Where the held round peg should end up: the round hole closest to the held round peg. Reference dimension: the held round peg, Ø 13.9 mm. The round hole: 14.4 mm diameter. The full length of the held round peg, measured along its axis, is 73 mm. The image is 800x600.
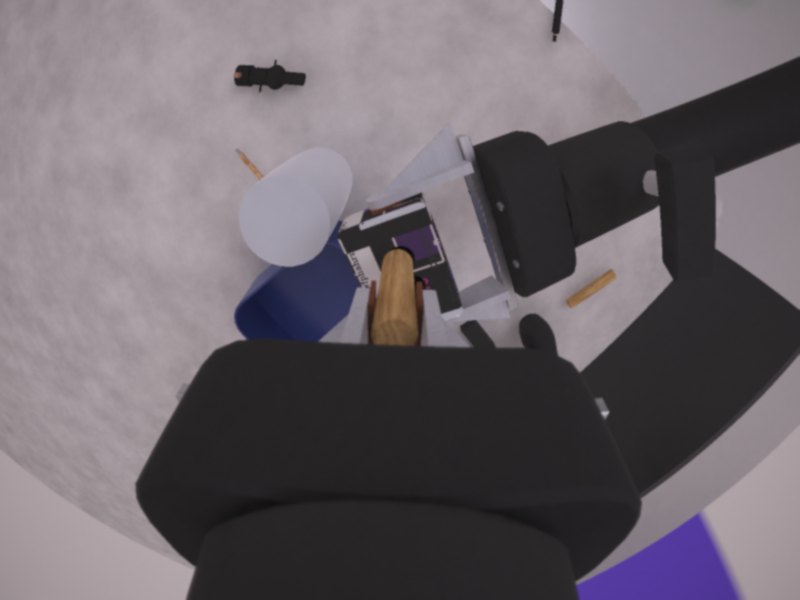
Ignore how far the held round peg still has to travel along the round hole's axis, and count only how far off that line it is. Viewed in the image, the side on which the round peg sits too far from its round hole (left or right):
Left
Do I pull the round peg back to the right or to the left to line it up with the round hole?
right
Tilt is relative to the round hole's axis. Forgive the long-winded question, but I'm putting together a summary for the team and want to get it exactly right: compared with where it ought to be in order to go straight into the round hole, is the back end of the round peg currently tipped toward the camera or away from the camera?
Toward
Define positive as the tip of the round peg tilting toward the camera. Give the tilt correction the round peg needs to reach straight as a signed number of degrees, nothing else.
8
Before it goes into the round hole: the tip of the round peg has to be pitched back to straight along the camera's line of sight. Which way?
Toward the lens
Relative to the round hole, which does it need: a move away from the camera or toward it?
away
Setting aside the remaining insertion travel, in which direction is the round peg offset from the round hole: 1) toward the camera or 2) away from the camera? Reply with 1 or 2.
1
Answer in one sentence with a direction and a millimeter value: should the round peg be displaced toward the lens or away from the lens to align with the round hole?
It should be displaced 3.2 mm away from the lens.
